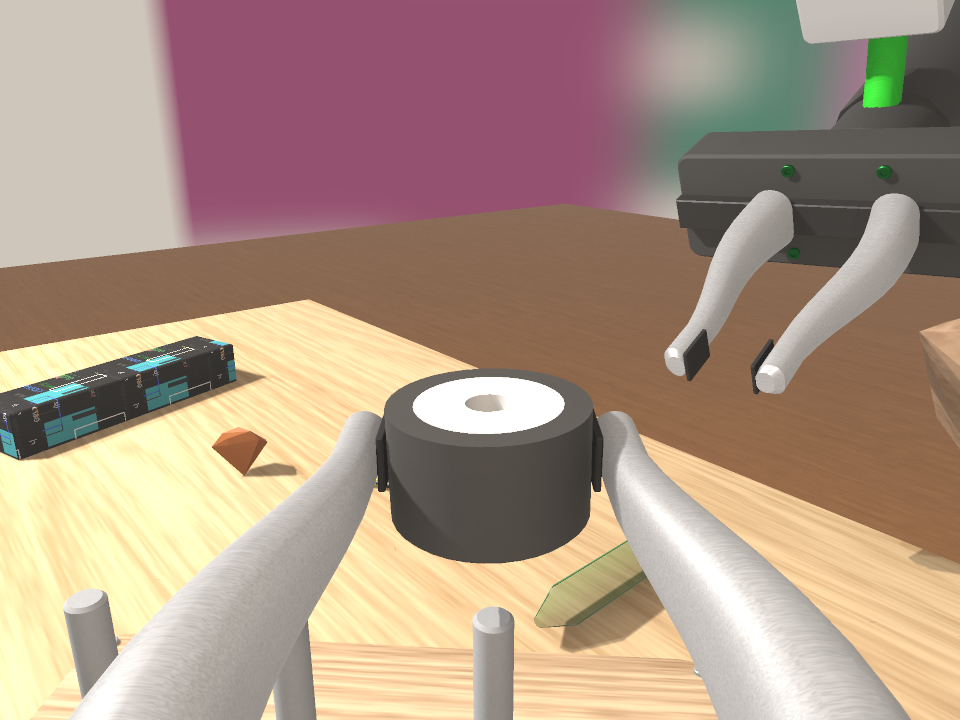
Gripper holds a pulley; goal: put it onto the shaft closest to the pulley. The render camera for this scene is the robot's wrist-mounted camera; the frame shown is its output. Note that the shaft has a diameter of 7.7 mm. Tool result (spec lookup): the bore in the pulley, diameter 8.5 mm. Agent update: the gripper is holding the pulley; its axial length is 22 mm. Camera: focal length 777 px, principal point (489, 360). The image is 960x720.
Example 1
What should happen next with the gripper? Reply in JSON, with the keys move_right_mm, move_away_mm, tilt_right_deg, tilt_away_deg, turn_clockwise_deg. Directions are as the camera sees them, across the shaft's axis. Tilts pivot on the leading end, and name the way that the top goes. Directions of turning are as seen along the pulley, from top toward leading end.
{"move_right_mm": 0.5, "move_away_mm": -8.7, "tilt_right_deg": 1, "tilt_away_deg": 0, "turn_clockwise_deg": 0}

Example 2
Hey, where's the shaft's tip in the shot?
(493, 616)

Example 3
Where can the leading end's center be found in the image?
(490, 509)

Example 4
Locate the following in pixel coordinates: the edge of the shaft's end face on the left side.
(476, 616)

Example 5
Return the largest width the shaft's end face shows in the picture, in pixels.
33

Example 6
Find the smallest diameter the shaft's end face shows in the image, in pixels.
21

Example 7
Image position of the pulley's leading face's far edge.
(490, 465)

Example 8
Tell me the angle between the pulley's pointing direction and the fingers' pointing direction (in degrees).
90

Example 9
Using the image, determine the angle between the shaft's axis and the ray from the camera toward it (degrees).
53

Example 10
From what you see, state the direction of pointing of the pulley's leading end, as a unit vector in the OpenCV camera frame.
[0.02, 0.95, 0.32]

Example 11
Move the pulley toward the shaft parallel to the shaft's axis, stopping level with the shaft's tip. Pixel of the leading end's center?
(490, 588)

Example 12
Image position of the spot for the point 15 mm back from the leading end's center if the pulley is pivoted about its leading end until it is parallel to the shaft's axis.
(490, 436)
